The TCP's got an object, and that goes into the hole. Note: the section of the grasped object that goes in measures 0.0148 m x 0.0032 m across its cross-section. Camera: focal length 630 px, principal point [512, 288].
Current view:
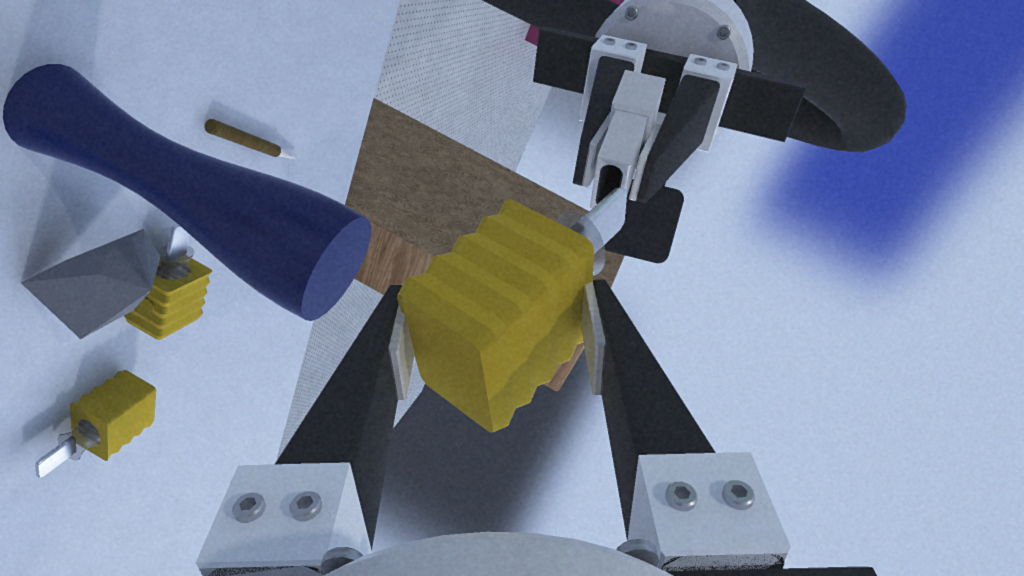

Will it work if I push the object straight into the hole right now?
No. Swing the object's tail end 21° right and 2° farther from the camera, pivoting on its tip. Roll it 8° clockwise, as seen from its tail end. Move the object 5 mm left. Then push it straight in.
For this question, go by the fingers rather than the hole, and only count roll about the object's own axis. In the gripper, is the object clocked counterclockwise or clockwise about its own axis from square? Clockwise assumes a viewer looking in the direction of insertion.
Counterclockwise
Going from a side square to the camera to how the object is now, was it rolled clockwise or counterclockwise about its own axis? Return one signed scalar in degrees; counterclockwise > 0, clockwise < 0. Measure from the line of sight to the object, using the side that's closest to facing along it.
32
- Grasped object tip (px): [621, 205]
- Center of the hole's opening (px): [608, 188]
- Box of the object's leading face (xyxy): [616, 186, 627, 224]
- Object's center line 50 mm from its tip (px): [501, 316]
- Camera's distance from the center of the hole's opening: 18.2 cm
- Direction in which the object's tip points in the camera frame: [0.65, -0.59, 0.48]
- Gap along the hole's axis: 5 mm
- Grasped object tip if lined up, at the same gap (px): [603, 201]
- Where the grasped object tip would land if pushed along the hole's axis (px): [626, 192]
